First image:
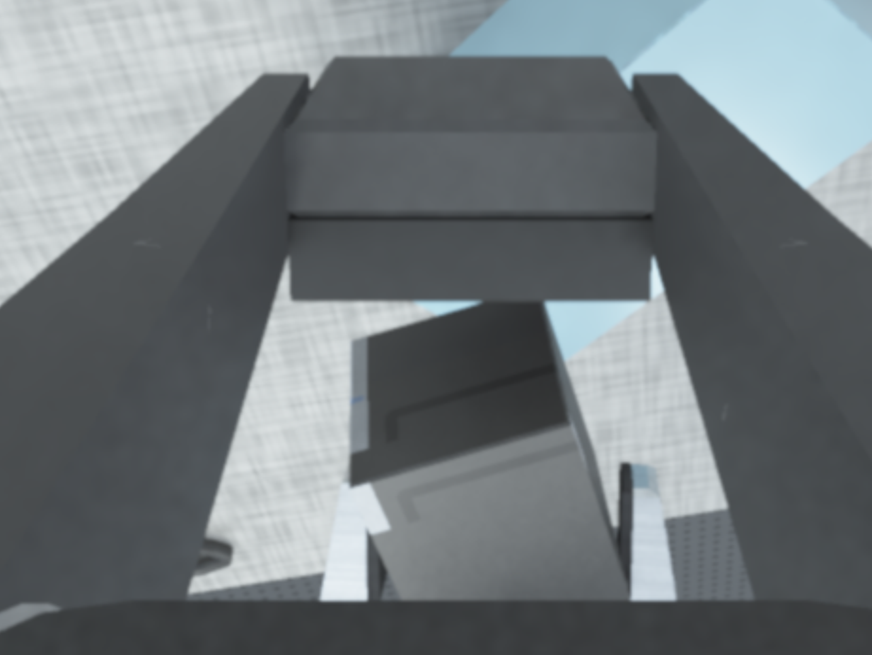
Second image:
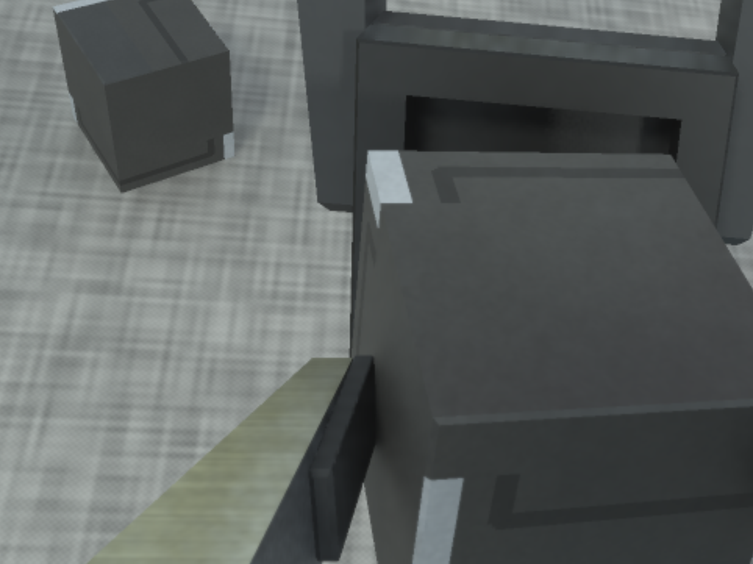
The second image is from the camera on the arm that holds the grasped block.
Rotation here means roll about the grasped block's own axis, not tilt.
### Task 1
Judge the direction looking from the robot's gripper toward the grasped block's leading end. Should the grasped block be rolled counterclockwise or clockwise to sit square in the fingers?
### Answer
counterclockwise
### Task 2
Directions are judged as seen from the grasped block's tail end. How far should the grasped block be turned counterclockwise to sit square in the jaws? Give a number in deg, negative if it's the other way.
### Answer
10
